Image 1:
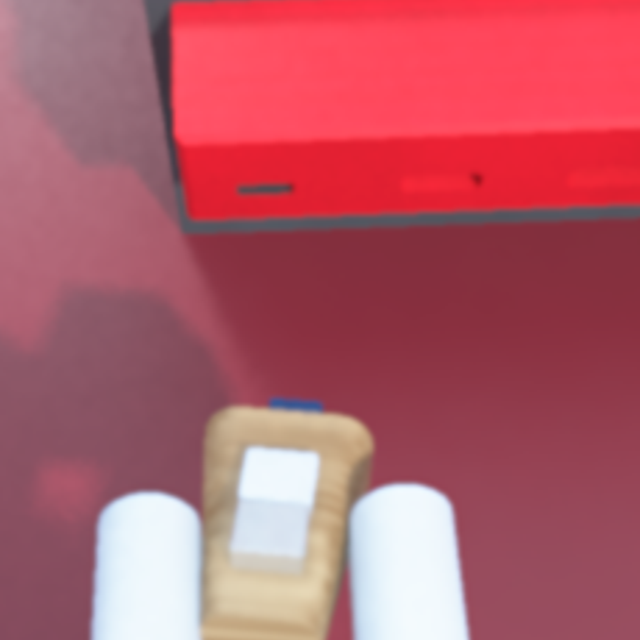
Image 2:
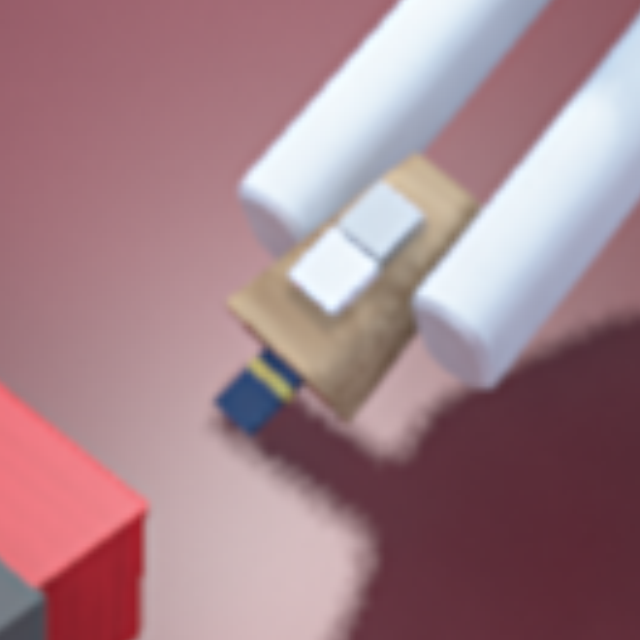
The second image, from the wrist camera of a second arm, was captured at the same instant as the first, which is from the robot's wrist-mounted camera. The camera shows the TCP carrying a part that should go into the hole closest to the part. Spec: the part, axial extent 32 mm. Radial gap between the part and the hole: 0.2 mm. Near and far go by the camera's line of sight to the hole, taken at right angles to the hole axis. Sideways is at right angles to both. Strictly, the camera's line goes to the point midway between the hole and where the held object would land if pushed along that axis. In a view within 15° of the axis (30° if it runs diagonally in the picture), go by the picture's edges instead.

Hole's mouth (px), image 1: (265, 189)
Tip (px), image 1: (296, 407)
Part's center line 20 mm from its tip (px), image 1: (274, 550)
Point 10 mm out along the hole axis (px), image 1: (268, 281)
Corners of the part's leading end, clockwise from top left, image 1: (269, 397), (323, 401), (322, 417), (269, 412)
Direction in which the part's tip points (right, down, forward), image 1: [0.12, -0.71, 0.69]
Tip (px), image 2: (231, 420)
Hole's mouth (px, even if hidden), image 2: (84, 529)
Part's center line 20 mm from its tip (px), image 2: (372, 276)
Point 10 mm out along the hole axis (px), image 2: (162, 472)
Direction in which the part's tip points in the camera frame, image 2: [-0.71, 0.71, -0.03]
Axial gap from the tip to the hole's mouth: 22.1 mm
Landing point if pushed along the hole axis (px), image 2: (66, 539)
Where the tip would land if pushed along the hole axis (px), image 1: (288, 203)
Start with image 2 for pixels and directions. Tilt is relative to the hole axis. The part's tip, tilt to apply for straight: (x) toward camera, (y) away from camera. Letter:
x
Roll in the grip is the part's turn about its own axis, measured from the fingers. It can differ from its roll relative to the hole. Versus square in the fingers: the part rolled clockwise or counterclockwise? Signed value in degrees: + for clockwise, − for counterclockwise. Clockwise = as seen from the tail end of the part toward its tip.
2
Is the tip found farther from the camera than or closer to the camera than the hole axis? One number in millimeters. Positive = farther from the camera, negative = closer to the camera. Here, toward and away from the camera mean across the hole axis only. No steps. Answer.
4.3
